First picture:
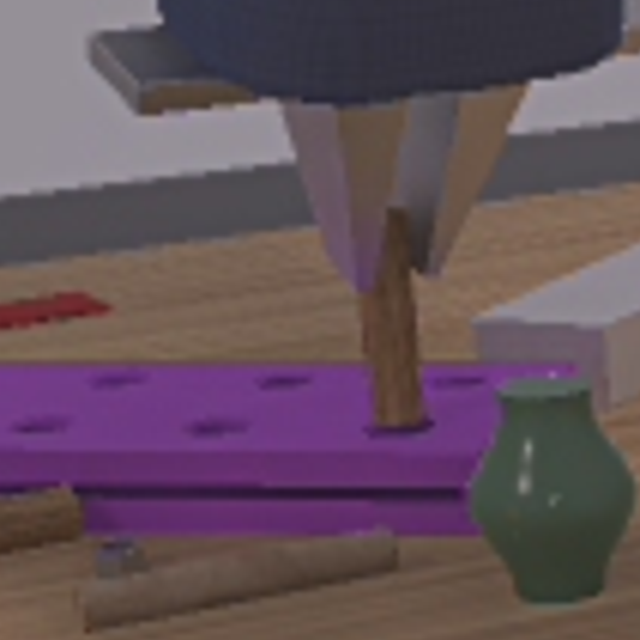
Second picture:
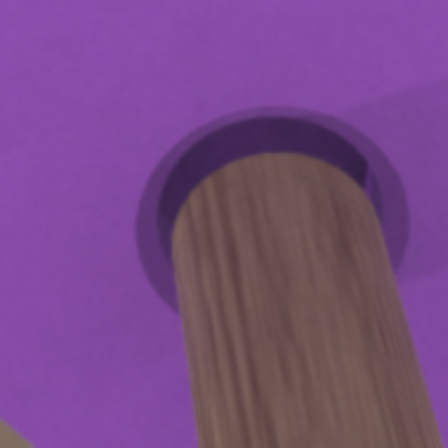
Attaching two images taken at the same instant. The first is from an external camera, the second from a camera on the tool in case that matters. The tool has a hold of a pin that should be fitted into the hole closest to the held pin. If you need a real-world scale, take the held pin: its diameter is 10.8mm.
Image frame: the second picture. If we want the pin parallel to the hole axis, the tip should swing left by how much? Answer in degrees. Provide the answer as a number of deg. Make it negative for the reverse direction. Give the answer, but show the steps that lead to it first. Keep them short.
Tip at [275, 245]
10 mm back along its center line: [298, 349]
If it were straight, that would be at [298, 349]
The difference has a component of 0.0 px right
At about 20.75 px/mm, that's 0.0 / 20.75 = 0.0 mm
Its back end leans asin(0.0 / 10) = 0° that way
Final answer: 0
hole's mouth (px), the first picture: [399, 426]
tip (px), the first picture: [398, 418]
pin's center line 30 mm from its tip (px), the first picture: [383, 266]
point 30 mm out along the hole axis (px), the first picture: [384, 275]
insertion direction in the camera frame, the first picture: [0.04, 0.93, 0.35]
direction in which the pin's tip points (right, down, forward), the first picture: [0.04, 0.93, 0.35]
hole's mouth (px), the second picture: [272, 228]
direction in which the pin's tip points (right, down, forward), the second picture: [0.04, -0.35, 0.94]
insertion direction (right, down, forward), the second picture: [0.04, -0.35, 0.94]
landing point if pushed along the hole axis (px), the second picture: [272, 227]
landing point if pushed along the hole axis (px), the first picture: [399, 426]
